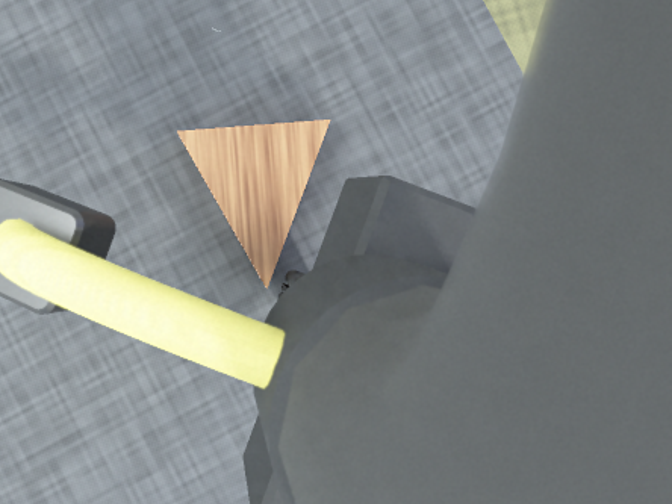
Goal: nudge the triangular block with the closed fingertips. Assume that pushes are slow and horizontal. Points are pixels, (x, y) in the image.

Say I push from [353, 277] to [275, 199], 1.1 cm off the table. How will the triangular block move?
It slides along with almost no turn.
